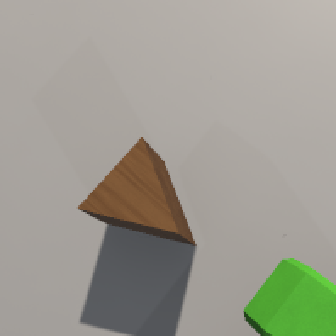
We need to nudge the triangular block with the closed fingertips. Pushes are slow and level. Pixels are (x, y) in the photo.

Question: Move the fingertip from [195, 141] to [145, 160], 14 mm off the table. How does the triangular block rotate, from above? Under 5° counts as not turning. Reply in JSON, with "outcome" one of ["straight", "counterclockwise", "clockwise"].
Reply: {"outcome": "counterclockwise"}
